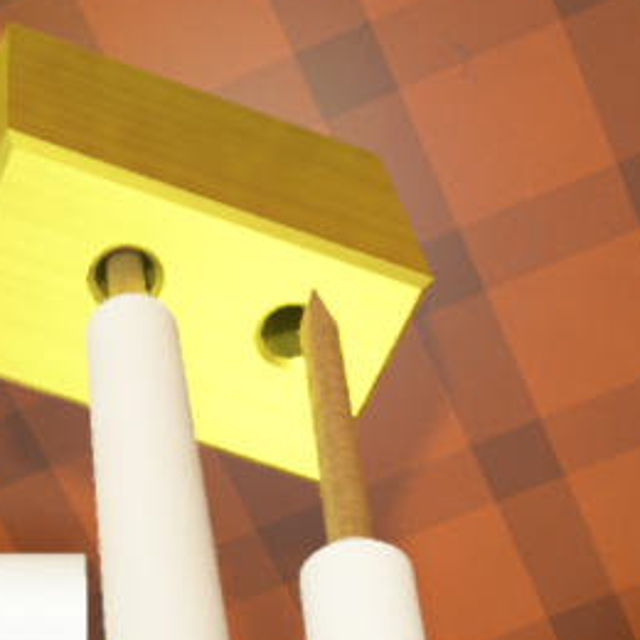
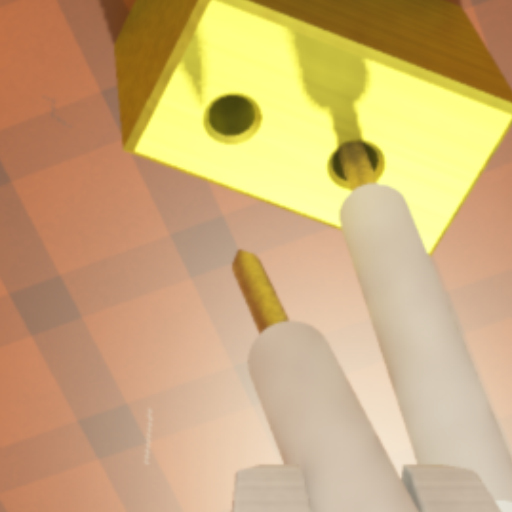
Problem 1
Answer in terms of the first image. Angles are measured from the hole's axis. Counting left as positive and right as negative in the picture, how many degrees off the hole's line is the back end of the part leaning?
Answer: 6°
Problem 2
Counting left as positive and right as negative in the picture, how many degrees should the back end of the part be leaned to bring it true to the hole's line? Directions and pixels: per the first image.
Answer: -6°
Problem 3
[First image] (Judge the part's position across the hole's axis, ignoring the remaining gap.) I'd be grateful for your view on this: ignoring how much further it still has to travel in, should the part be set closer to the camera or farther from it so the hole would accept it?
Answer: farther
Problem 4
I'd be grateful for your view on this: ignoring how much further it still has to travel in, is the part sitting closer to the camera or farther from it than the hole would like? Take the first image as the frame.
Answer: closer
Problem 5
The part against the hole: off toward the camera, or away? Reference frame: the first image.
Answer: toward the camera
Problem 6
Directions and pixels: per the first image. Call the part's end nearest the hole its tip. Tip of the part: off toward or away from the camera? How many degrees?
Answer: Toward, 14°
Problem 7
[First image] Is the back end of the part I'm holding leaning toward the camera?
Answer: No.
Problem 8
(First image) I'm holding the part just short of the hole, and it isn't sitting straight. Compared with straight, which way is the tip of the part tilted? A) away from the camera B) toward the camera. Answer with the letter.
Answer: B
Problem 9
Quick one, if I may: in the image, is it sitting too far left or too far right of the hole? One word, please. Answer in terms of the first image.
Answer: right
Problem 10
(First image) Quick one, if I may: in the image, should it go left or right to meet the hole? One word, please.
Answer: left
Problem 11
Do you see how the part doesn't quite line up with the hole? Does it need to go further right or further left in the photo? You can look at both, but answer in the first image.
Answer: It needs to go further left.
